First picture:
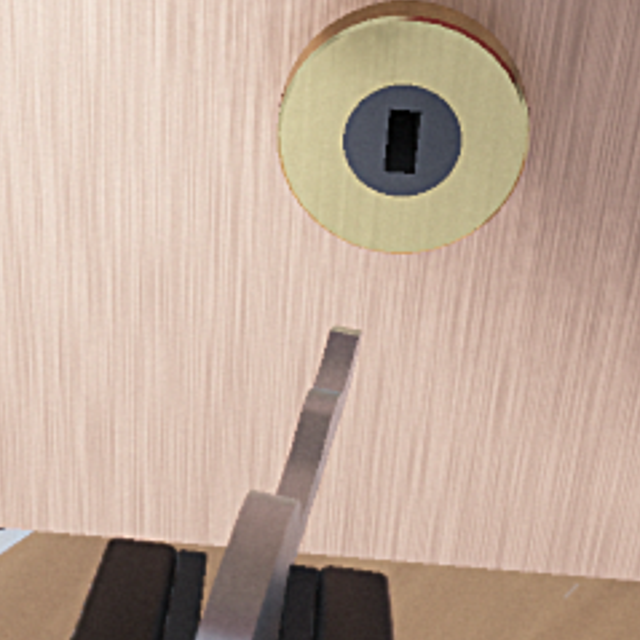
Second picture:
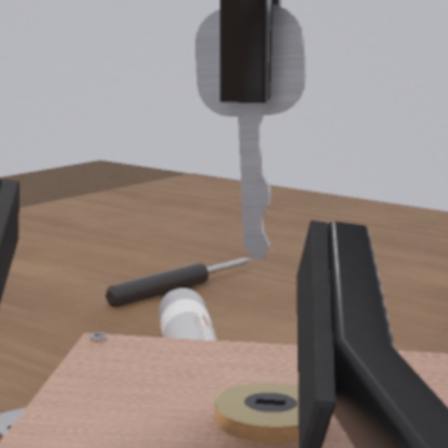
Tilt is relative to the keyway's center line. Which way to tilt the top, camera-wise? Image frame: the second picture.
Toward the camera.

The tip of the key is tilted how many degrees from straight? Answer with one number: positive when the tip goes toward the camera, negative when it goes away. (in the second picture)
+8.6°

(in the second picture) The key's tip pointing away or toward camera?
toward

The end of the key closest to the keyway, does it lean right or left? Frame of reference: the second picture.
It leans right.

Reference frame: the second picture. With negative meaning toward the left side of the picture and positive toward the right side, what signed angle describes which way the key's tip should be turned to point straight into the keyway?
-4.1°

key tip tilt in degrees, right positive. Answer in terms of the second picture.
4.1

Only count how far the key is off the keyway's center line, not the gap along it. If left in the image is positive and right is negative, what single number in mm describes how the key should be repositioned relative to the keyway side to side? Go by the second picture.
-3.4 mm

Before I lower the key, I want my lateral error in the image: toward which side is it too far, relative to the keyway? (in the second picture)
The left.

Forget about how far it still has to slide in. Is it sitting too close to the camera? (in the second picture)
No

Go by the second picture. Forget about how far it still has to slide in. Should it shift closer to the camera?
Yes
